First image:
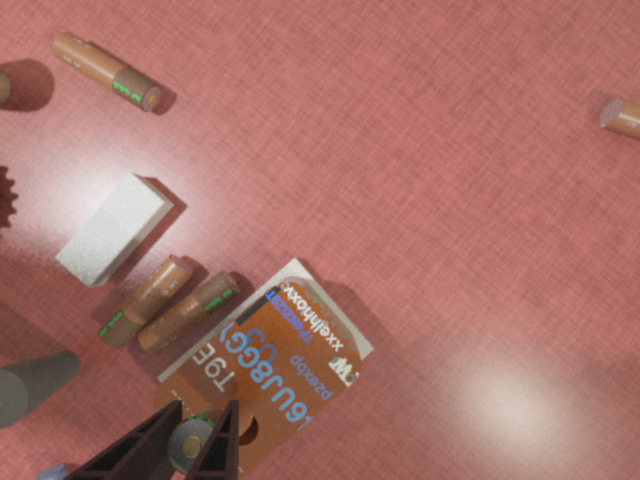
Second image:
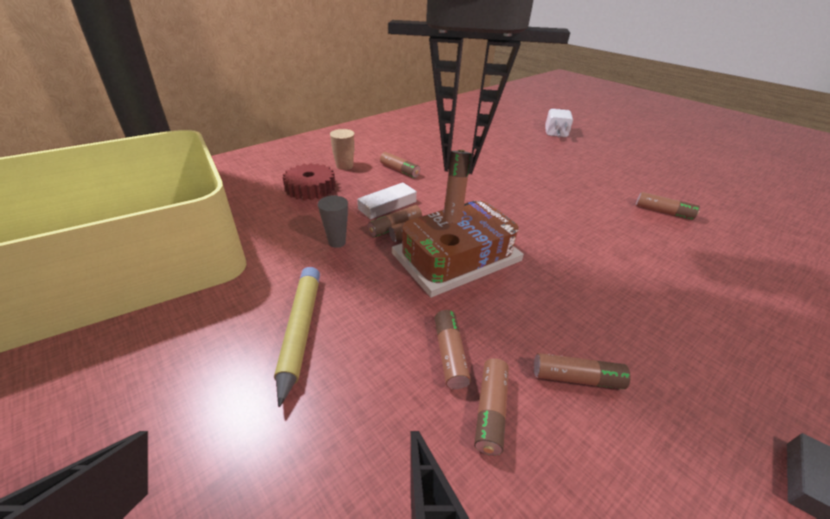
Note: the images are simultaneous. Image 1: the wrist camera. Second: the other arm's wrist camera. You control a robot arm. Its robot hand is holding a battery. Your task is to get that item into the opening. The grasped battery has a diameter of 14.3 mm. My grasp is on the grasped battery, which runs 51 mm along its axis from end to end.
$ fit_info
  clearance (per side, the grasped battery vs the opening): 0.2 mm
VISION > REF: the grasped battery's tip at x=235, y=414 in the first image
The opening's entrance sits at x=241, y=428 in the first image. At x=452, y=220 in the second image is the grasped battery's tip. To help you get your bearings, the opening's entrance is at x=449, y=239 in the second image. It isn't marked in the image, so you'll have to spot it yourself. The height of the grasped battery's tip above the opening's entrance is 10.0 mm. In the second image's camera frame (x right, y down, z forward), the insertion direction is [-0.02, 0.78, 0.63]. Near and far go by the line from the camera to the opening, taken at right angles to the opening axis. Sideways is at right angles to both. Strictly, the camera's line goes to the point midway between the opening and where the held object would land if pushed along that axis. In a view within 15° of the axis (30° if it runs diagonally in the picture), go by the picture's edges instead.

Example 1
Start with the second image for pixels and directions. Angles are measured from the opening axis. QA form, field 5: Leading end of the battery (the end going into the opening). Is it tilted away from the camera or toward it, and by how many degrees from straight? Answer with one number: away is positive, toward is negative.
-16.9°
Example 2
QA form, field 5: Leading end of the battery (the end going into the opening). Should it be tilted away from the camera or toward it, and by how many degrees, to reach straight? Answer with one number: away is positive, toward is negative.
16.9°
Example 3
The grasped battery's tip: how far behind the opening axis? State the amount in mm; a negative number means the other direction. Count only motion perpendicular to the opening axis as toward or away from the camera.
10.6
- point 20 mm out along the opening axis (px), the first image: x=229, y=456
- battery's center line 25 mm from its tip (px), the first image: x=218, y=427
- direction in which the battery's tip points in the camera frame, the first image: [0.00, 0.30, 0.95]
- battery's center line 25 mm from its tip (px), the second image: x=456, y=187
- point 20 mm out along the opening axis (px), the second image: x=452, y=217
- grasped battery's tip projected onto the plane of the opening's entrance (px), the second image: x=450, y=231
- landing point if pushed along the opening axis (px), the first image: x=240, y=403
